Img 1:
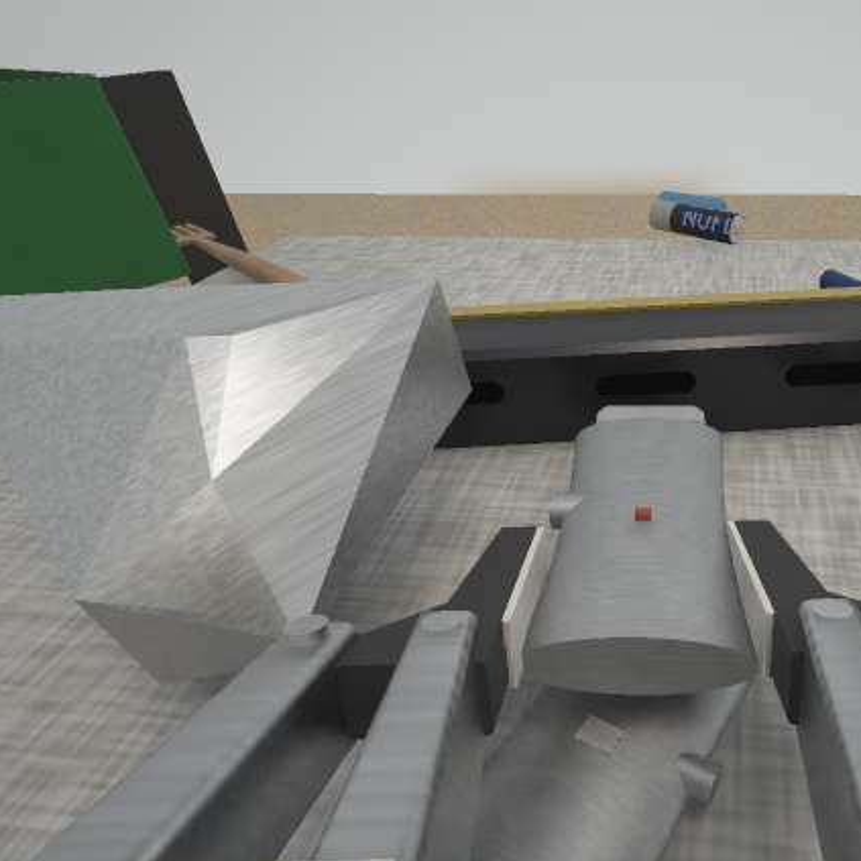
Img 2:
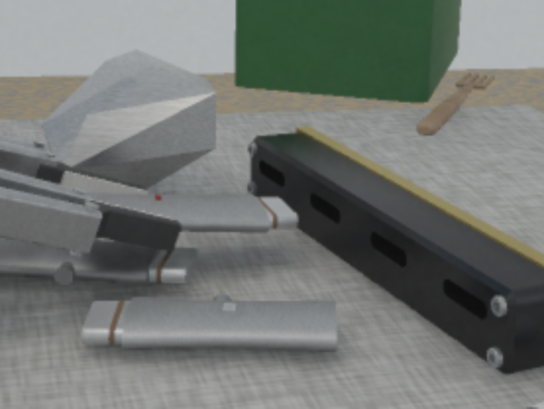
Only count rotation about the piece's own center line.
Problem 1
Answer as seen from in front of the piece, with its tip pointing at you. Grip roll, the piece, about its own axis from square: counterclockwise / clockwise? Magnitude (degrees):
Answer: 0.0 deg
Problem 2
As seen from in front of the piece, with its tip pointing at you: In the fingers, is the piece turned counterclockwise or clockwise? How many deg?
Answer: 0.0 deg
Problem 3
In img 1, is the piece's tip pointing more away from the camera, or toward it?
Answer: Away
